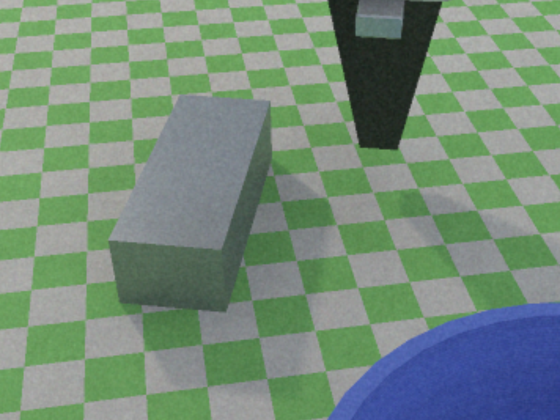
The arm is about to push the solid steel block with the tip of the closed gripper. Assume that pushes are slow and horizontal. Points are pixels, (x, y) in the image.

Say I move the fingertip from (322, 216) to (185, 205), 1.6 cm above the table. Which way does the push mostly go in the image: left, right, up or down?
left

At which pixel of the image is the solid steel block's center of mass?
(201, 193)

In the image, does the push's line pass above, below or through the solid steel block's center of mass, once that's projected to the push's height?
Below it

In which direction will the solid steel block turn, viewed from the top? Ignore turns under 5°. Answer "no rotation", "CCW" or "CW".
CW
